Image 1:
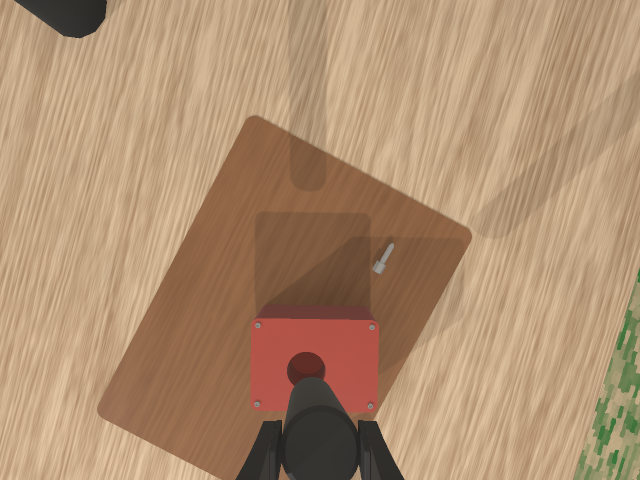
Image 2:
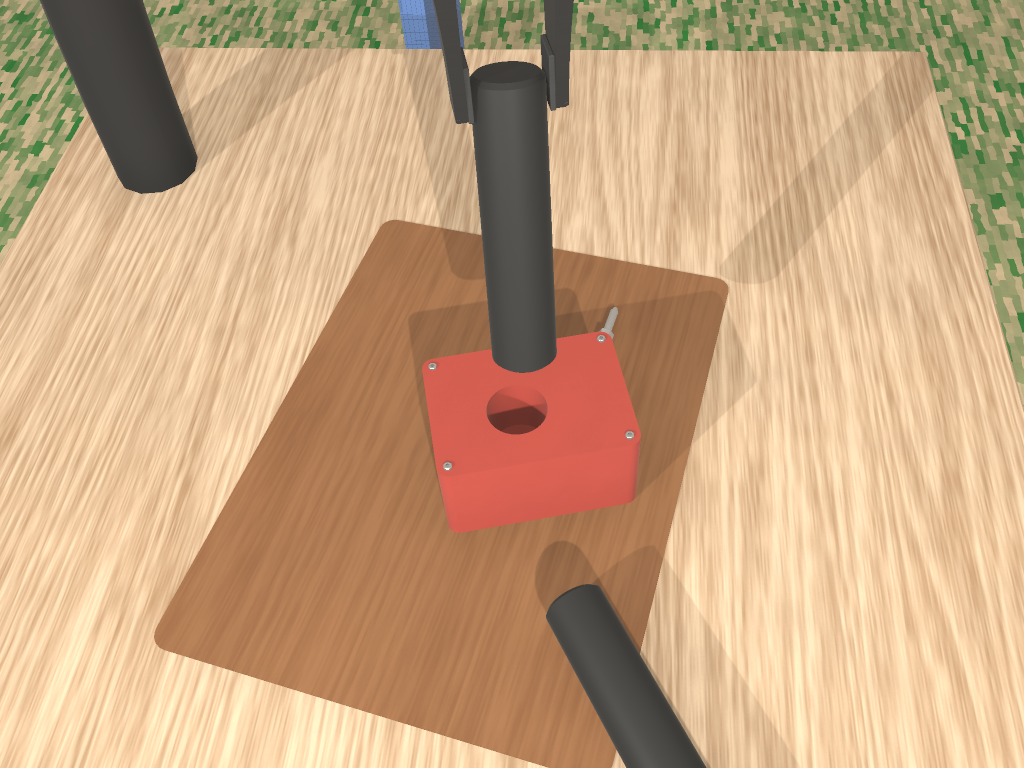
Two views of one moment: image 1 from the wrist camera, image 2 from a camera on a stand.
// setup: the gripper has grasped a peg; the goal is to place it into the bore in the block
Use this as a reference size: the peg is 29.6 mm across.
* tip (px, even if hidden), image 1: (311, 399)
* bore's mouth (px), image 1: (306, 370)
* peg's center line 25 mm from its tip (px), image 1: (312, 405)
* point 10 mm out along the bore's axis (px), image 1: (305, 375)
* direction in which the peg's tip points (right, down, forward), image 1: [-0.04, 0.25, 0.97]
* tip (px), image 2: (524, 356)
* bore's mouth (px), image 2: (516, 409)
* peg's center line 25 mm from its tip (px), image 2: (521, 310)
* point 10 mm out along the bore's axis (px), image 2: (515, 397)
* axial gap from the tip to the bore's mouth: 44 mm
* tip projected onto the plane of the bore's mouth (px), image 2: (528, 413)
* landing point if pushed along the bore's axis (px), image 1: (312, 375)

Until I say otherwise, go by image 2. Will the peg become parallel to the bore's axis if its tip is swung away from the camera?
yes

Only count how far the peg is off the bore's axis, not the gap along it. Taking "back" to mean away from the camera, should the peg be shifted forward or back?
back

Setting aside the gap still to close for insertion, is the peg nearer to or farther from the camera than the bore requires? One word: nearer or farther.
nearer

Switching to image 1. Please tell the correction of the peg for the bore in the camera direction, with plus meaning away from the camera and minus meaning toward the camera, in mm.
-3 mm

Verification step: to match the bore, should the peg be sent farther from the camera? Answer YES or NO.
NO

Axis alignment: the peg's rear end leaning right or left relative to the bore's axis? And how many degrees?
1 degree right

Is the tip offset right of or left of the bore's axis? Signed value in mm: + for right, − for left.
5

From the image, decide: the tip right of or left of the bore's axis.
right
